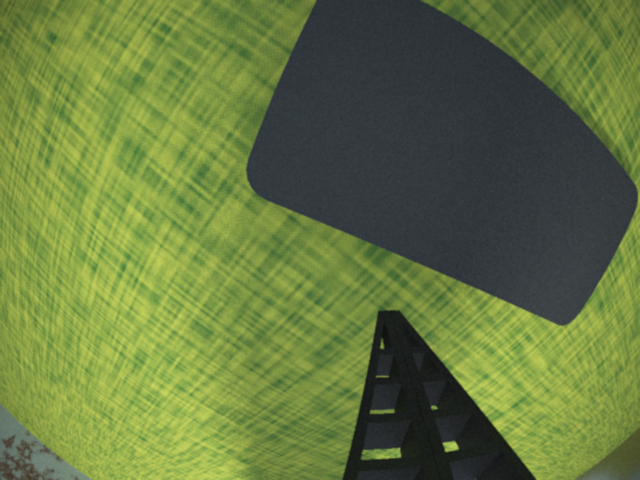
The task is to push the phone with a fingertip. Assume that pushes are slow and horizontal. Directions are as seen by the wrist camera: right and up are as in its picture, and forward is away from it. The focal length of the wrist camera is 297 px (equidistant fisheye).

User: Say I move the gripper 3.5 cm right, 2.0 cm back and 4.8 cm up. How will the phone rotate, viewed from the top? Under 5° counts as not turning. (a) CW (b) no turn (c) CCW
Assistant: b
